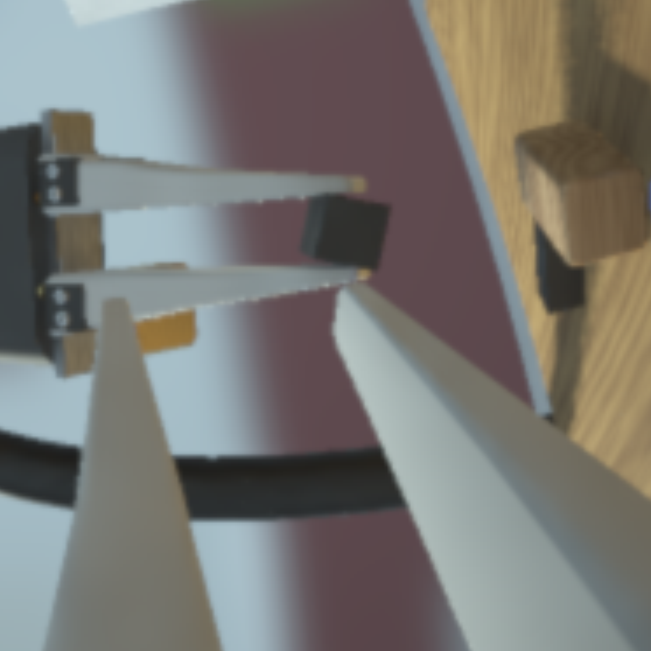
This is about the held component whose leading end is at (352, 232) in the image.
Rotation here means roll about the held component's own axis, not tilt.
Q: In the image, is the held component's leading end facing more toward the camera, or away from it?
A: Toward

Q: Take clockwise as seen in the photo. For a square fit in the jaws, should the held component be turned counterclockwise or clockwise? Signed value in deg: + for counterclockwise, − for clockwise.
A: 15
